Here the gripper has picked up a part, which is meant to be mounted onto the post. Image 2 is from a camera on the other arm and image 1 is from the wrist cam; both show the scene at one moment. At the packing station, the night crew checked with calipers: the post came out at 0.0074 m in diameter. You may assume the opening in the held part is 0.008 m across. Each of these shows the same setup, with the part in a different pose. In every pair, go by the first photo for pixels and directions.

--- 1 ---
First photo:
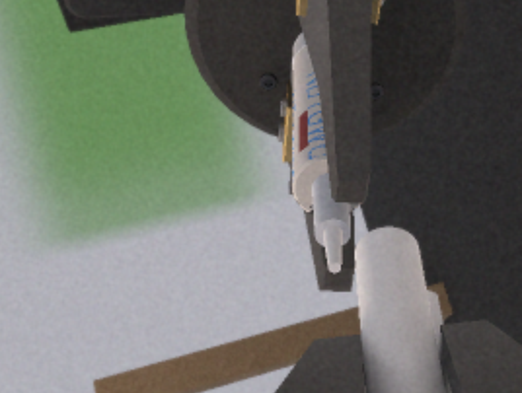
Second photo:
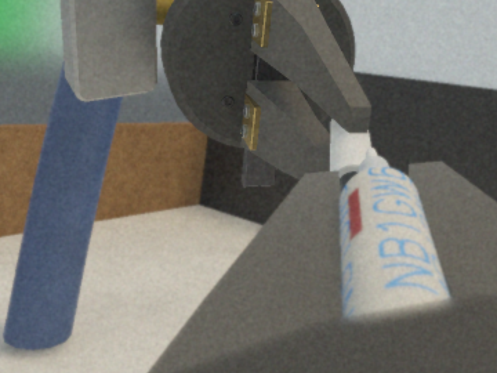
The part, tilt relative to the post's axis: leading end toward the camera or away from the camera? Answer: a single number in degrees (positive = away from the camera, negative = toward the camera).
0
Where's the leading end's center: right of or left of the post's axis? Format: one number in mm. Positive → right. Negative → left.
9.3
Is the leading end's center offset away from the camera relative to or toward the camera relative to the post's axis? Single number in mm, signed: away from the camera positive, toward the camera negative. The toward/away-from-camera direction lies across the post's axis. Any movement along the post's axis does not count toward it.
-2.8

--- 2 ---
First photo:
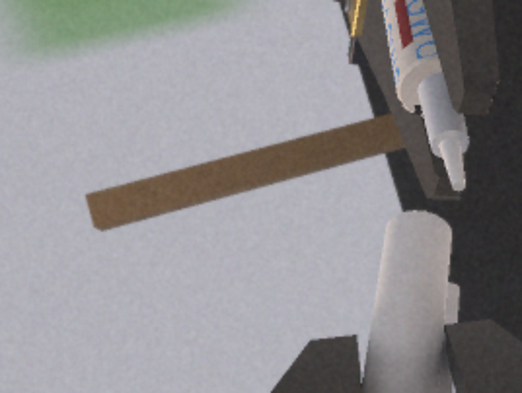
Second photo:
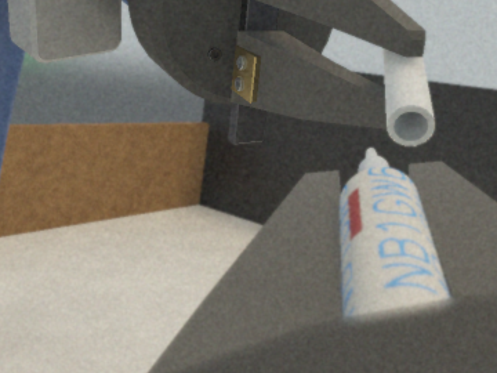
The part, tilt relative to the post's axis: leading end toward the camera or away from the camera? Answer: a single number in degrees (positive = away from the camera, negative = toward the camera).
0
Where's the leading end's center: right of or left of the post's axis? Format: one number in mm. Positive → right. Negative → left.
-7.9
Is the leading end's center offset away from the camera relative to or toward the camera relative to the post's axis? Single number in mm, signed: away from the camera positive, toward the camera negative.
7.6

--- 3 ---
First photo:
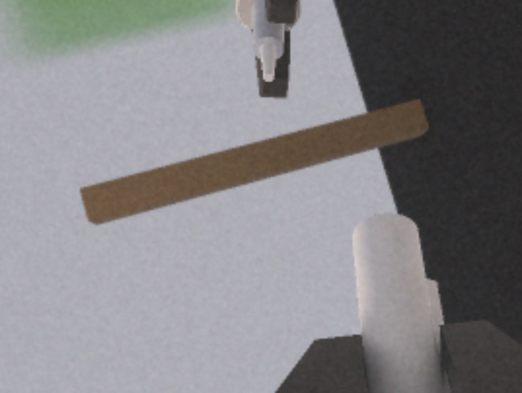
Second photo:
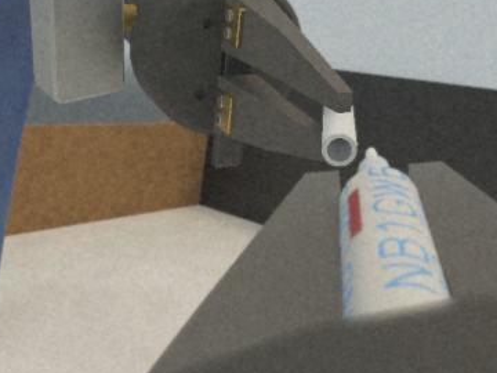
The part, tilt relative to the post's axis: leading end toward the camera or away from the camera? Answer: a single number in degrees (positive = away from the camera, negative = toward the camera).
0
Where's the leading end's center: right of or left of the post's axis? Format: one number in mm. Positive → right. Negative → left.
20.0
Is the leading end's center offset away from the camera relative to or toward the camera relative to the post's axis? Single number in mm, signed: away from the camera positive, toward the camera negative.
-5.1

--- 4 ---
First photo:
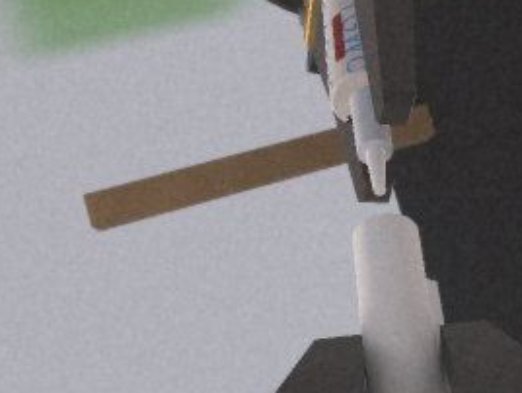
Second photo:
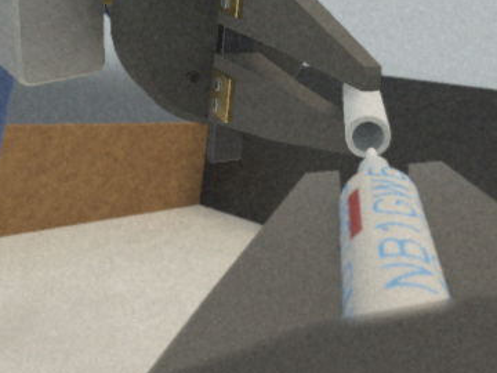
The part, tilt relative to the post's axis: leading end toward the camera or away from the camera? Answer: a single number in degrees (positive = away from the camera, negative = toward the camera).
0
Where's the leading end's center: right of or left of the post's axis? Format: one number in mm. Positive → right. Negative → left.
0.0
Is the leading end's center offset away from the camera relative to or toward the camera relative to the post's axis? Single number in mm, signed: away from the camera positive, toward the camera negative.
0.0

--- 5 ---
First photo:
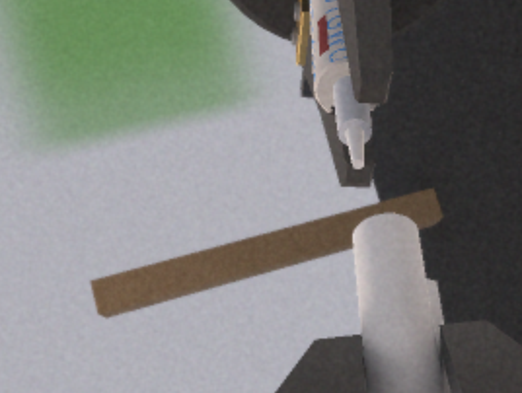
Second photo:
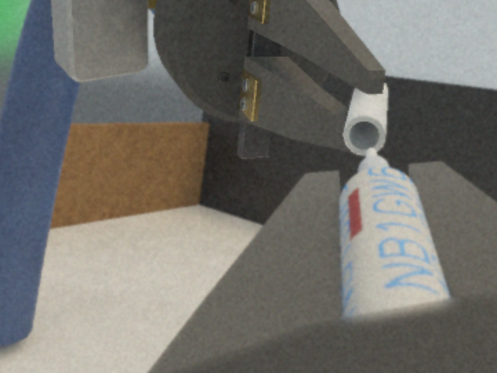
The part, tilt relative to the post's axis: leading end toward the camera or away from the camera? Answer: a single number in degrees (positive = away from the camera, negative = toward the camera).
-6
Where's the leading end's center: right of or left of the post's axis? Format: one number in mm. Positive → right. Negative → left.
3.3
